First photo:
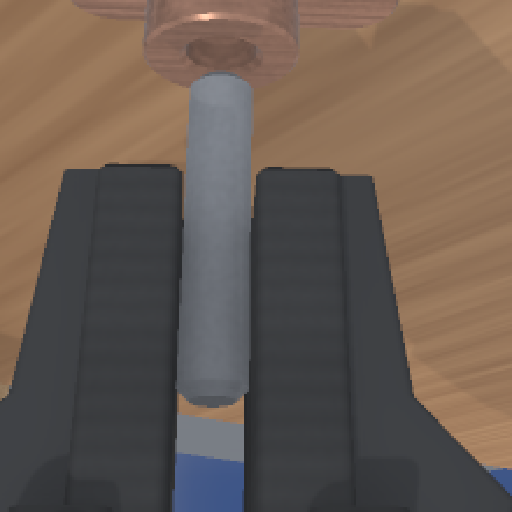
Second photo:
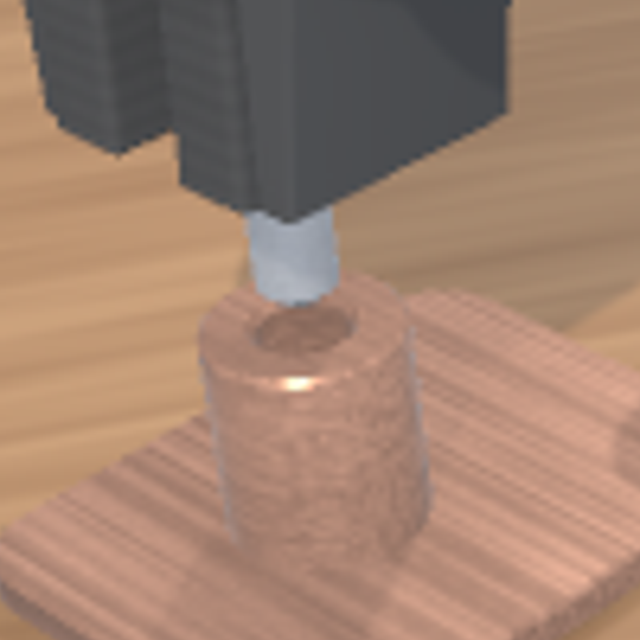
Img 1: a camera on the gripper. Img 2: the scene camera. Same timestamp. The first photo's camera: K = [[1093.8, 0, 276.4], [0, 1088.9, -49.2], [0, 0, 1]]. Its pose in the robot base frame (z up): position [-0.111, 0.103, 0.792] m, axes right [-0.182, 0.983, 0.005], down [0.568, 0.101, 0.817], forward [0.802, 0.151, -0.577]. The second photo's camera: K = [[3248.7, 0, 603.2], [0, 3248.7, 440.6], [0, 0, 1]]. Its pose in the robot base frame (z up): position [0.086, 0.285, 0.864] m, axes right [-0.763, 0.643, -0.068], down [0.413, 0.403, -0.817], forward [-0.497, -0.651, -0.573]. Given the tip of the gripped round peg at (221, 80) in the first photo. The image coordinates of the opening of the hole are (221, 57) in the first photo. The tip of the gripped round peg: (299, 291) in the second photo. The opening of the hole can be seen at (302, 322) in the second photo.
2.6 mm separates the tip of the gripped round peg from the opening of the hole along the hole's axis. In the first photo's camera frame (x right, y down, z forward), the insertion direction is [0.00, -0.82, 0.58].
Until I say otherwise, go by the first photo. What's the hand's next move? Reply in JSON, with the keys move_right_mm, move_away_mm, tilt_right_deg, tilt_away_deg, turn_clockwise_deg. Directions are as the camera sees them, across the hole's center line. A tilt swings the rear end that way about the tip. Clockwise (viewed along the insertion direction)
{"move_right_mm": -0.1, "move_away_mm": 0.1, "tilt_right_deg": 0, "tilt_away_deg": 0, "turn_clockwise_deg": 0}
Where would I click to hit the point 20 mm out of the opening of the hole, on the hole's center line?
(215, 254)
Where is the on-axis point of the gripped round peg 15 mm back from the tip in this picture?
(217, 228)
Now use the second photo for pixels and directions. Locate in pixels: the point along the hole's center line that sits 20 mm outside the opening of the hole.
(267, 78)
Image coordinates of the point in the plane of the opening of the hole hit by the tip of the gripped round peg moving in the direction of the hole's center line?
(303, 322)
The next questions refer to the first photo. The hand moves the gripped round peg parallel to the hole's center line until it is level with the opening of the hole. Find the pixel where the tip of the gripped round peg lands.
(221, 57)
